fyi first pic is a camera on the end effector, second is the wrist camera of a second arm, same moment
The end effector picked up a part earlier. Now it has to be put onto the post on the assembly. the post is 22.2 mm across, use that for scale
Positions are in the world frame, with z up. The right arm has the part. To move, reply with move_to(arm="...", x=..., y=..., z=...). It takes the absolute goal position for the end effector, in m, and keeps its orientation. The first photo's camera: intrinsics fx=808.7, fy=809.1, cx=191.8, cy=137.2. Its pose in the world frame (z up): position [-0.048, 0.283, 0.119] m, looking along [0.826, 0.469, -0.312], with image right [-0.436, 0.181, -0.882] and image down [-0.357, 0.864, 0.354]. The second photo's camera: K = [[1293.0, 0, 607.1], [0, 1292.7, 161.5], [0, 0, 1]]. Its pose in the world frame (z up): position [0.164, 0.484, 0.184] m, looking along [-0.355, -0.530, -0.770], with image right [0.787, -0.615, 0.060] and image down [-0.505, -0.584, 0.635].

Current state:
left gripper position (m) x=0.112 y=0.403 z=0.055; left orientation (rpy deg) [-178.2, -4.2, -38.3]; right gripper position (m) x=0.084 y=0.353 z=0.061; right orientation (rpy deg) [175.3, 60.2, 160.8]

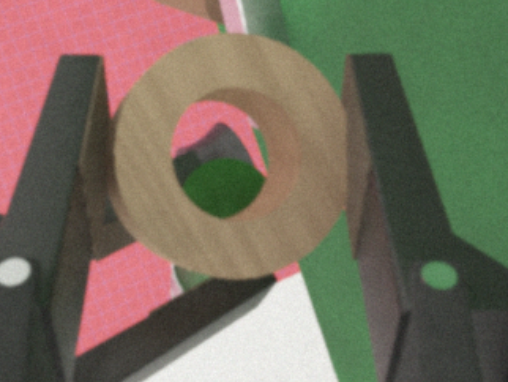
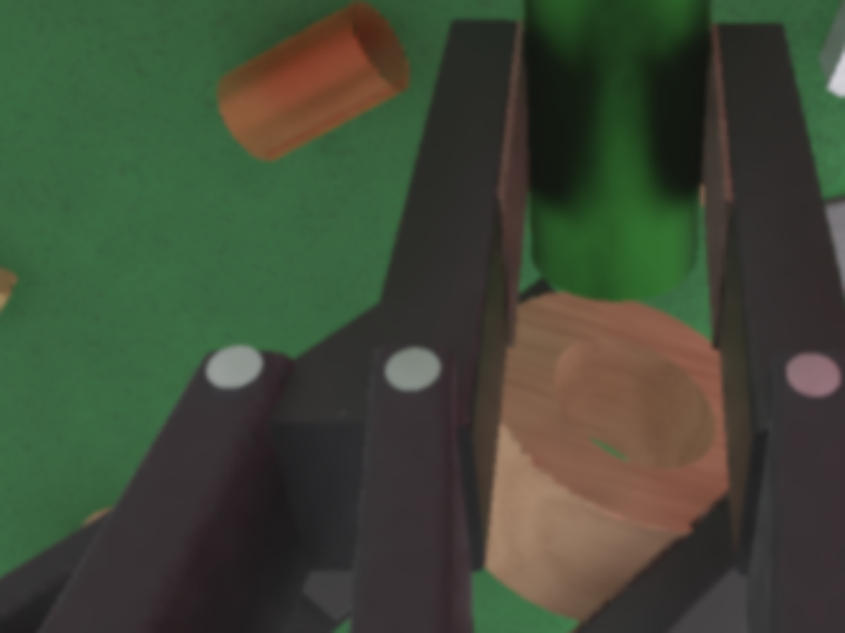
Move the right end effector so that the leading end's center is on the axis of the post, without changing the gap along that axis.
move_to(arm="right", x=0.081, y=0.354, z=0.057)
